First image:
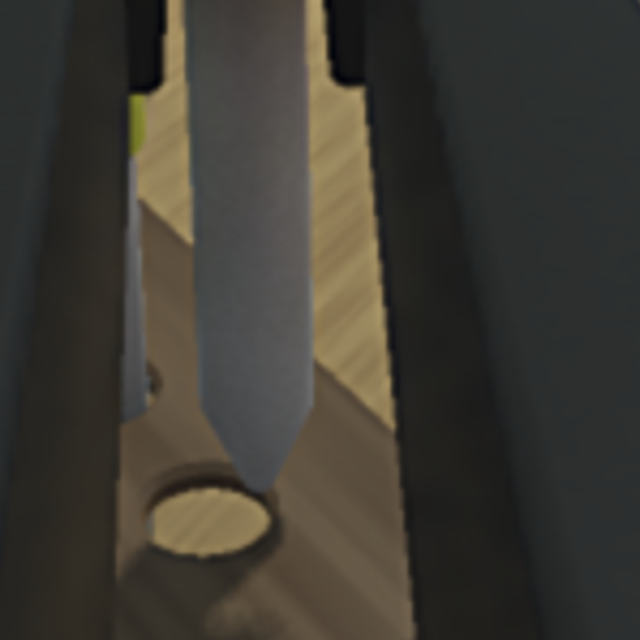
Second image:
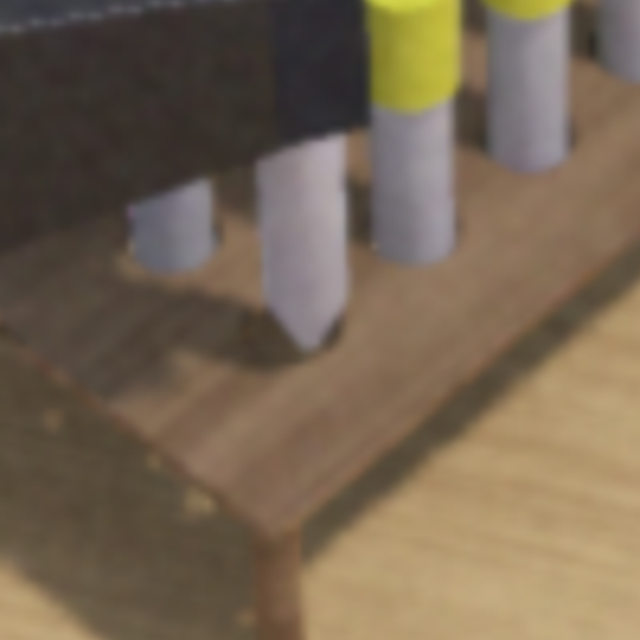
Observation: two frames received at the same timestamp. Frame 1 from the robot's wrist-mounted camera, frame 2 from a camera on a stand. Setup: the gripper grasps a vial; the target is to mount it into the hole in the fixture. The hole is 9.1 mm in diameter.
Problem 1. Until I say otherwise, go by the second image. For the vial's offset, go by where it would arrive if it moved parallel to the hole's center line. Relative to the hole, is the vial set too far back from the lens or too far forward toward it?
Too far forward toward the lens, 4 mm.
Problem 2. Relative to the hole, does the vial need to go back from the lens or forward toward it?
Back from the lens, 4 mm.
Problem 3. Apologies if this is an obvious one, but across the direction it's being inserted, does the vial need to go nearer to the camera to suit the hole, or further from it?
further
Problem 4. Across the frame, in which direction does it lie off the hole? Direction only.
right
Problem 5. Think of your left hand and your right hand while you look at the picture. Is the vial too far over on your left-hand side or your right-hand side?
It's too far over on the right-hand side.
